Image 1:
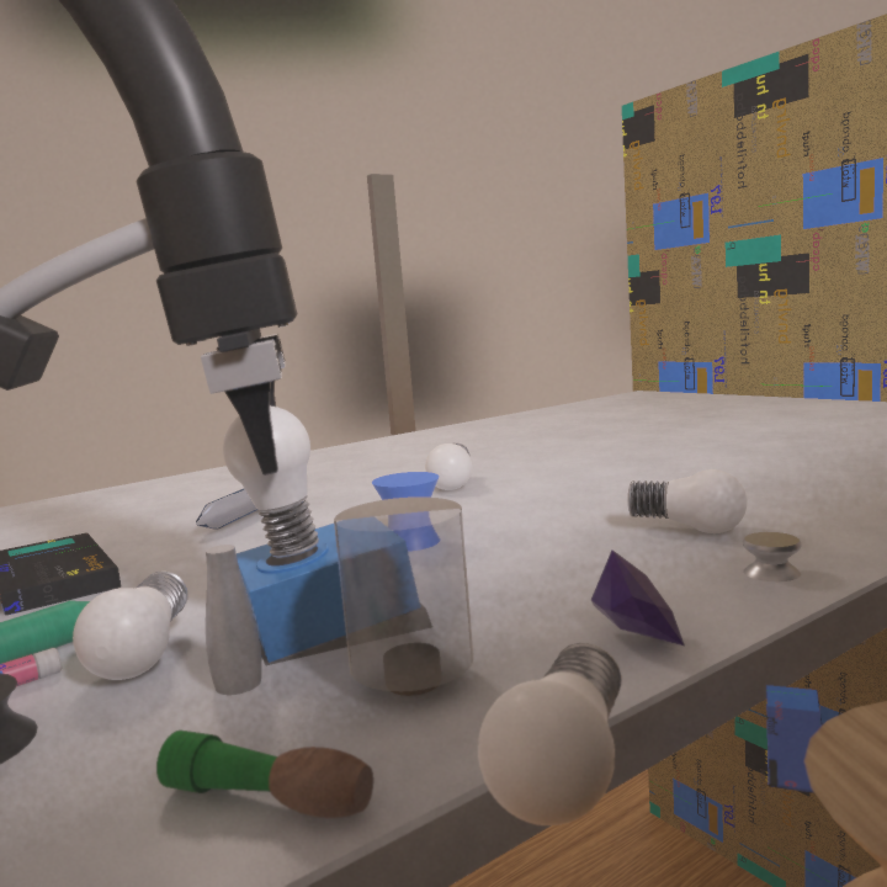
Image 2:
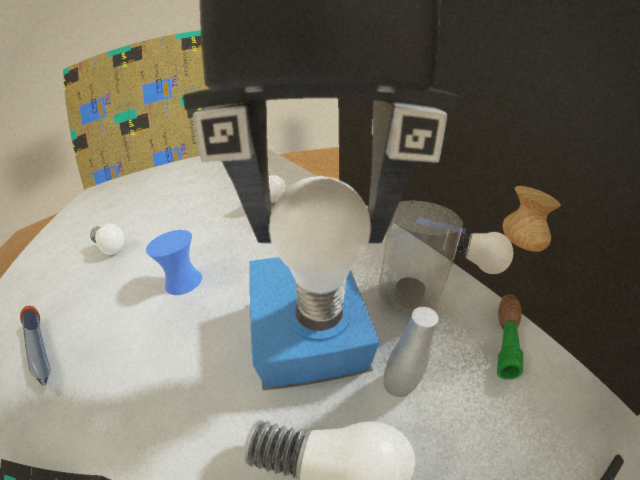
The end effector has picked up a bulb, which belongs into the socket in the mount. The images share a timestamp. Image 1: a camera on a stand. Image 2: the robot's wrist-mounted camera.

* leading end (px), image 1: [295, 548]
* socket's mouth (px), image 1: [292, 554]
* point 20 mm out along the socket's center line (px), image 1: [282, 518]
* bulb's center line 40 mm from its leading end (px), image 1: [274, 474]
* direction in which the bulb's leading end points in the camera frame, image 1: [0.22, 0.95, 0.21]
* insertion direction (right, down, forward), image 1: [0.21, 0.96, 0.21]
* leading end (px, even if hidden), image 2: [320, 303]
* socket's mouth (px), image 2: [319, 310]
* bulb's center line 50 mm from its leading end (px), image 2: [320, 233]
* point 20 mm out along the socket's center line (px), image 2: [318, 287]
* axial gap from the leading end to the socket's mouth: 3.2 mm
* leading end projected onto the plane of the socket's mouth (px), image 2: [320, 307]
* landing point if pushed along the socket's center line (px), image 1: [297, 554]
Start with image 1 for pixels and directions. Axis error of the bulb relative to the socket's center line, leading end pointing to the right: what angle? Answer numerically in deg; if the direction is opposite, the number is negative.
1
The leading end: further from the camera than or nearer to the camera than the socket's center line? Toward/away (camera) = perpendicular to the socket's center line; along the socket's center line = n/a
nearer
